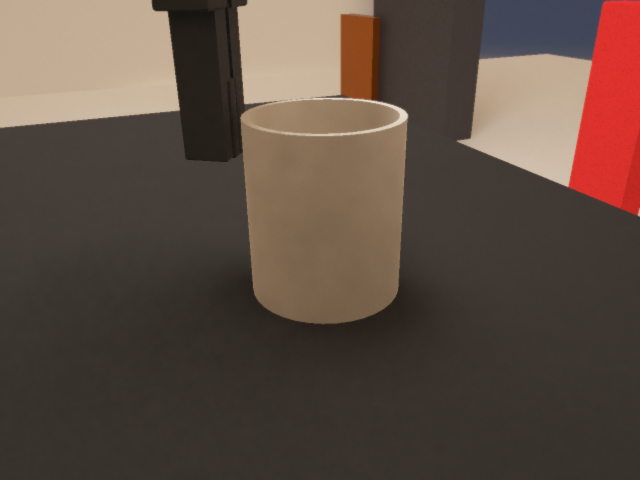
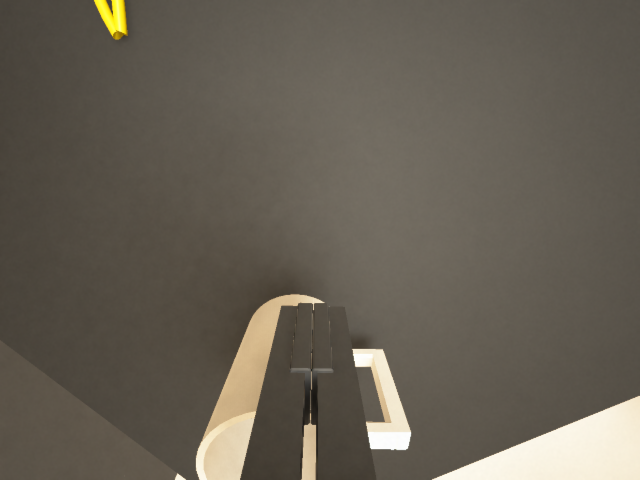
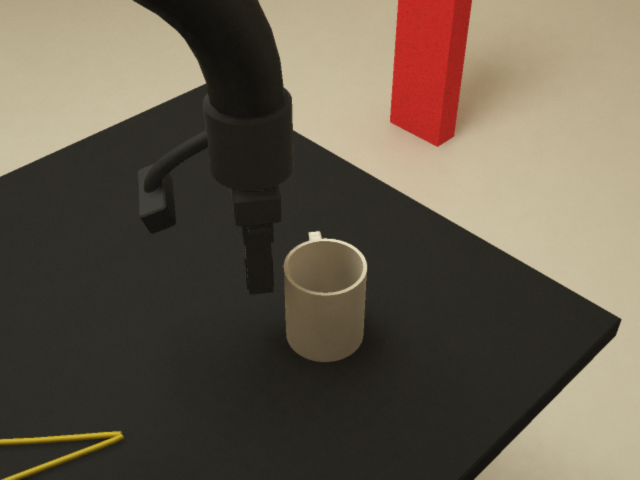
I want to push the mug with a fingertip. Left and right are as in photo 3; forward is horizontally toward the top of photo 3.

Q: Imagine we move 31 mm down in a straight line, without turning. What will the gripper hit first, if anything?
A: Nothing
